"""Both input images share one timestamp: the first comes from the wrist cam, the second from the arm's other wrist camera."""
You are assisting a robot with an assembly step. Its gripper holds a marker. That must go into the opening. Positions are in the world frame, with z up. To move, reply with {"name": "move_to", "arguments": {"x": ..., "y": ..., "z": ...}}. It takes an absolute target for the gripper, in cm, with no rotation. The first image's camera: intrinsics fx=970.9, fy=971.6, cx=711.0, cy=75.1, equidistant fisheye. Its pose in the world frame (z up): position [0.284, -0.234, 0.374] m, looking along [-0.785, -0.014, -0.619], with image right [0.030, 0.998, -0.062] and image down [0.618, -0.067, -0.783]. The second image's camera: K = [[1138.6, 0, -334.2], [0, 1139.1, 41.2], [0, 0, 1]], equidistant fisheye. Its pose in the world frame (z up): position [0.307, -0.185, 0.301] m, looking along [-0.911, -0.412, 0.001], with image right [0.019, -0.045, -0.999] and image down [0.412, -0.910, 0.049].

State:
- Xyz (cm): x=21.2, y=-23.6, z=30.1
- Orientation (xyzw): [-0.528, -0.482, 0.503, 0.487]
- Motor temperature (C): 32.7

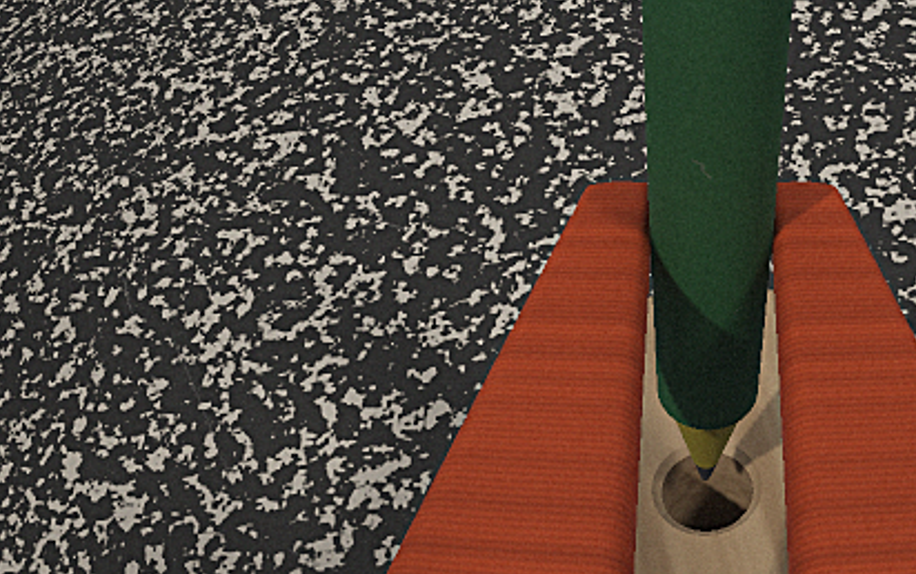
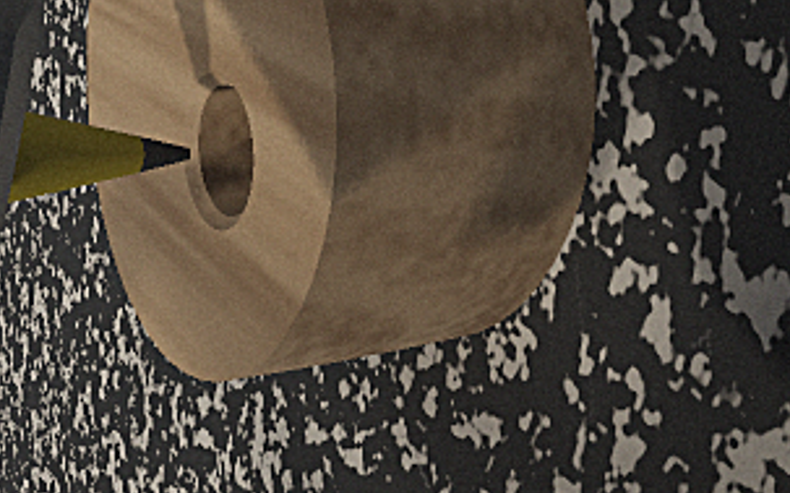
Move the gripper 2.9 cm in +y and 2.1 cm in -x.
{"name": "move_to", "arguments": {"x": 19.1, "y": -20.7, "z": 30.1}}
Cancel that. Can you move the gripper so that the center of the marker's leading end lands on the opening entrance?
{"name": "move_to", "arguments": {"x": 21.2, "y": -23.6, "z": 29.8}}
